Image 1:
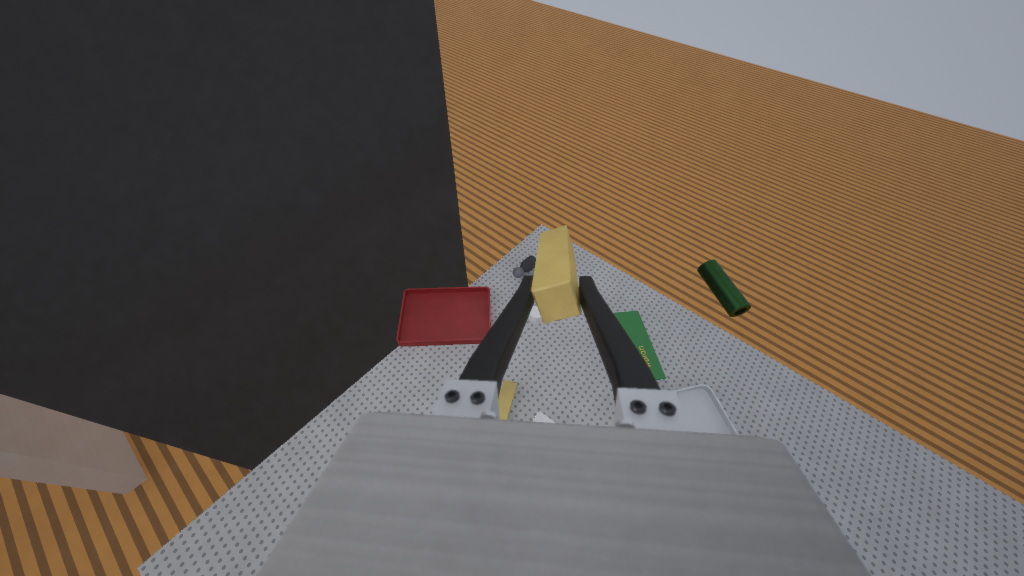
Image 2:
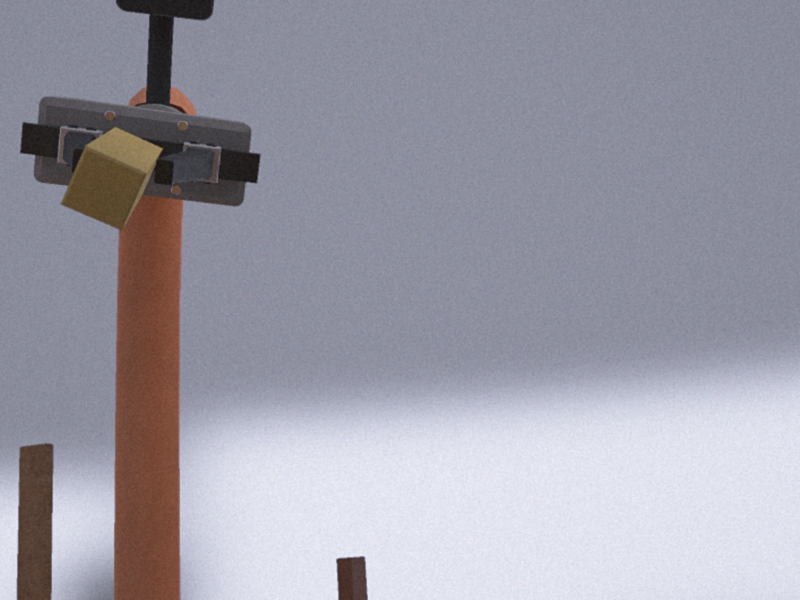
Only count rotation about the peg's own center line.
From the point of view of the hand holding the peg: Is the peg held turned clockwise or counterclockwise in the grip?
Counterclockwise
